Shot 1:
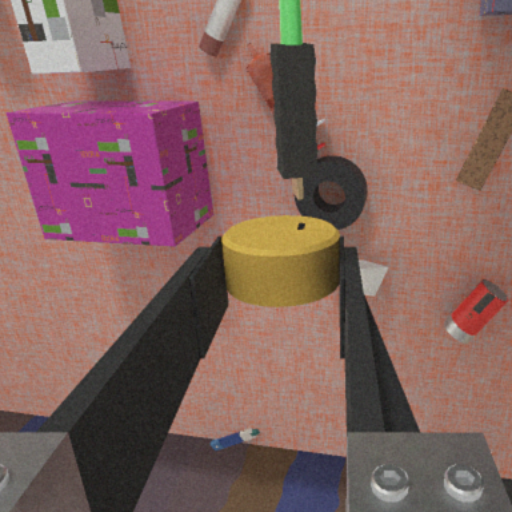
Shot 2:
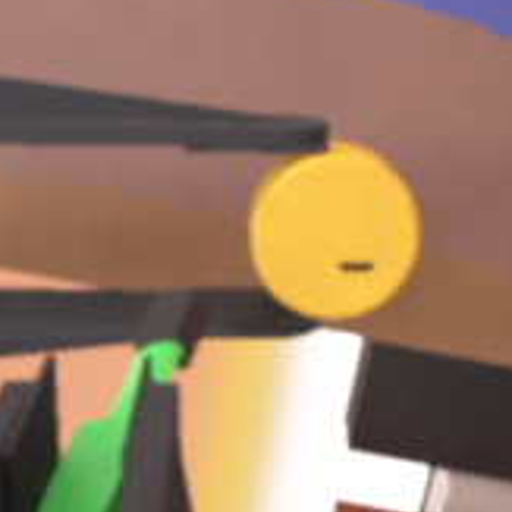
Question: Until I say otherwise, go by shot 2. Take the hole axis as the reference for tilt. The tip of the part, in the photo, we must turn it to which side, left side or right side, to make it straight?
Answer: left
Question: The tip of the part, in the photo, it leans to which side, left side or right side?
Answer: right
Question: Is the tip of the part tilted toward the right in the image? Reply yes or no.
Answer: yes
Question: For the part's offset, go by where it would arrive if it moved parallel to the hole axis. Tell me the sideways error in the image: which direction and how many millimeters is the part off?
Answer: Left, 33.9 mm
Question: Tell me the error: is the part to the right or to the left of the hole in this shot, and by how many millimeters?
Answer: To the left, 33.9 millimeters
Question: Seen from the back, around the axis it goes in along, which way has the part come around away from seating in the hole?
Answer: Counterclockwise
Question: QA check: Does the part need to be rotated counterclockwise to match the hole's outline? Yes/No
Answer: No
